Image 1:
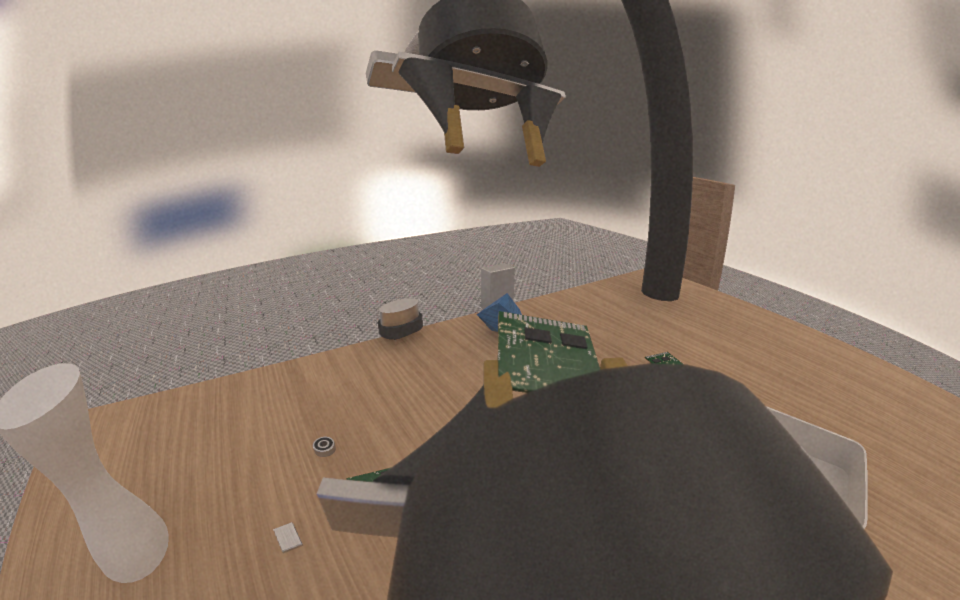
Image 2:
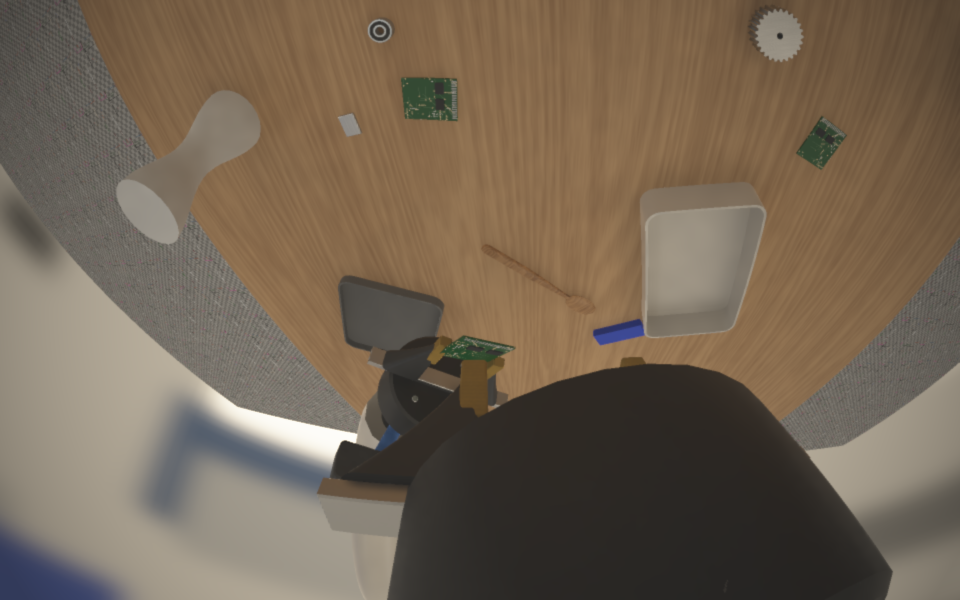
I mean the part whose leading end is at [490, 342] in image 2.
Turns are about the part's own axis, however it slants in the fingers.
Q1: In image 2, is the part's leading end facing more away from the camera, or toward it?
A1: Toward
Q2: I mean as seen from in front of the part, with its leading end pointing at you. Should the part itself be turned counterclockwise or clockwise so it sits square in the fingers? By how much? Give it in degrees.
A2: Clockwise, 10°
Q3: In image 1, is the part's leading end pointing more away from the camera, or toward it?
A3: Away
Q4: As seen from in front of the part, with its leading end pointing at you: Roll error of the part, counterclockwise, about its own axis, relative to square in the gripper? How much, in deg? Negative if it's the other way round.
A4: 10
